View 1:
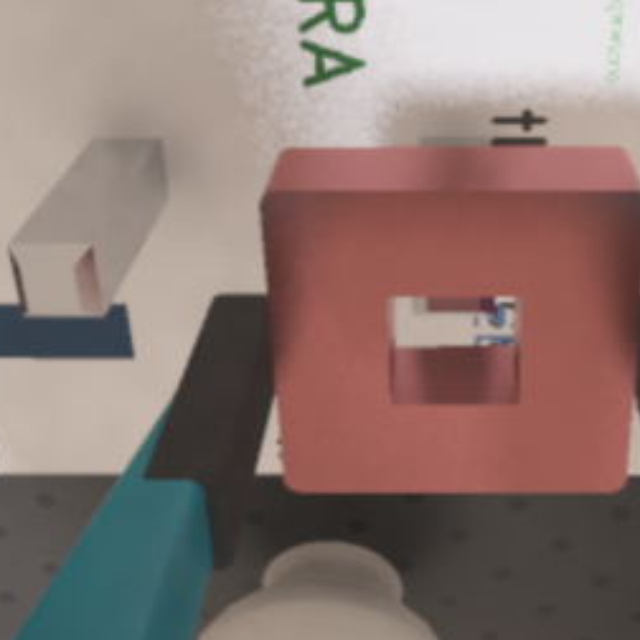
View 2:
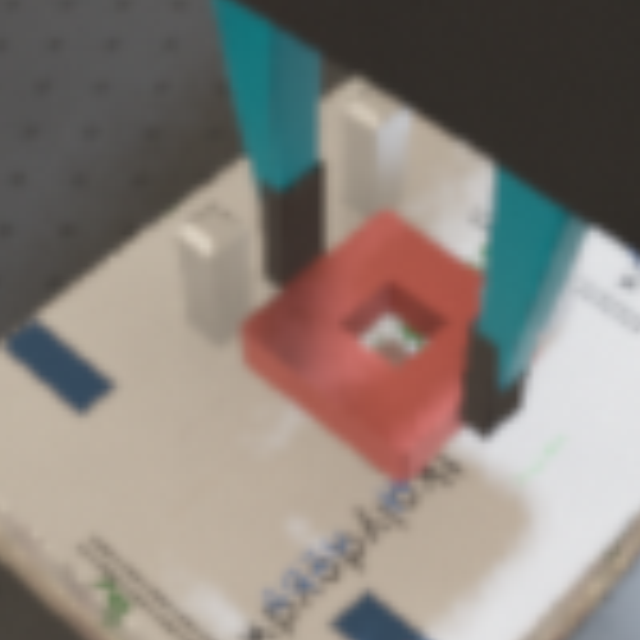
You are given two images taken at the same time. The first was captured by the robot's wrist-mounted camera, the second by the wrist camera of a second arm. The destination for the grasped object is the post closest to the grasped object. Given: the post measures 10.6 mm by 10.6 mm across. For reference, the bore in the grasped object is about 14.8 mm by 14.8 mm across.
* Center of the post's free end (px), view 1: [453, 289]
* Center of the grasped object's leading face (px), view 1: [454, 296]
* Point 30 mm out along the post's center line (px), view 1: [453, 471]
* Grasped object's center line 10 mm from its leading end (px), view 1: [454, 347]
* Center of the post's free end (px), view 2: [394, 356]
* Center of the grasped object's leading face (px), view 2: [391, 358]
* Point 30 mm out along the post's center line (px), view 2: [399, 253]
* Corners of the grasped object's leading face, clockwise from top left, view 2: [238, 362], [383, 242], [543, 354], [401, 488]
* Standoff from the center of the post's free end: 0.3 mm
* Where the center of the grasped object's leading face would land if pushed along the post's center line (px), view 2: [391, 359]
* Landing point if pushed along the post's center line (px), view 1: [454, 295]

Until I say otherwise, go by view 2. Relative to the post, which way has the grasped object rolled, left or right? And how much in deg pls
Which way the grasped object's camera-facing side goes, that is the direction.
0 deg

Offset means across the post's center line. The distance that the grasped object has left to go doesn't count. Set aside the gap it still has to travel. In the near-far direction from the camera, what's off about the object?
It's too near the camera.

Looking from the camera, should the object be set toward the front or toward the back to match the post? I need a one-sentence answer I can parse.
It should be set toward the back.
